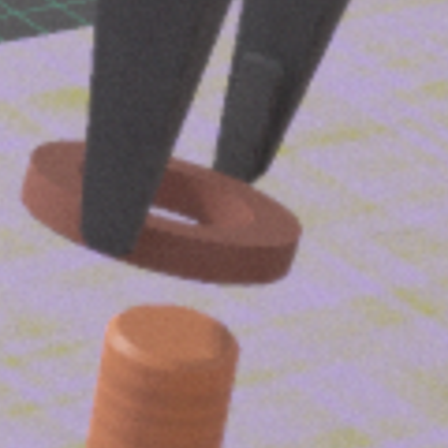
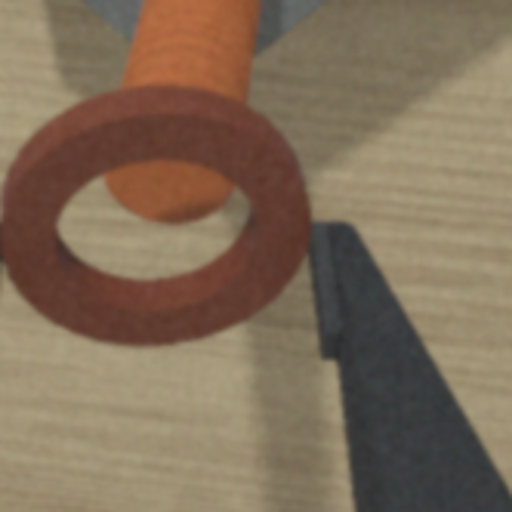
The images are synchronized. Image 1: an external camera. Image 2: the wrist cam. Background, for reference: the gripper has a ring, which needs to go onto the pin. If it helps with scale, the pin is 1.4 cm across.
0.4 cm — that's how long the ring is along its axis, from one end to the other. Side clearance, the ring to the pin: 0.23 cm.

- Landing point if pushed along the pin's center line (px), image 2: (165, 145)
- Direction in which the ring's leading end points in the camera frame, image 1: [-0.25, 0.91, 0.33]

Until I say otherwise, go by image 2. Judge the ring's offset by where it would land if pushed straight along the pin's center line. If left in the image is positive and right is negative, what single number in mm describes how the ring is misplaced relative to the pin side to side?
+0.8 mm

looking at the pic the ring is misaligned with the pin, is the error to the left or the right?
to the left

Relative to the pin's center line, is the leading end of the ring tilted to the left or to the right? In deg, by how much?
12 deg left
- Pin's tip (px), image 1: (174, 331)
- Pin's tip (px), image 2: (167, 177)
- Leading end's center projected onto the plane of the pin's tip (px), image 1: (139, 319)
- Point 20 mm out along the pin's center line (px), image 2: (140, 310)

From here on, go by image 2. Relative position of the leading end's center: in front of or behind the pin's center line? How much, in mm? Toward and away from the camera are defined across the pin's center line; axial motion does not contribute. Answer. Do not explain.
3.9 mm in front
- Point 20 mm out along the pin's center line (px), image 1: (205, 157)
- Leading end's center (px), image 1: (154, 232)
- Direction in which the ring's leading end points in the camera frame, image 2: [-0.06, -0.69, 0.72]
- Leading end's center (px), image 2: (152, 208)

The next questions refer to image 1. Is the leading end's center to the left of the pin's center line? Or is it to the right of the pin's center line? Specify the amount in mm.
3.8 mm left

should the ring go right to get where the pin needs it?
yes
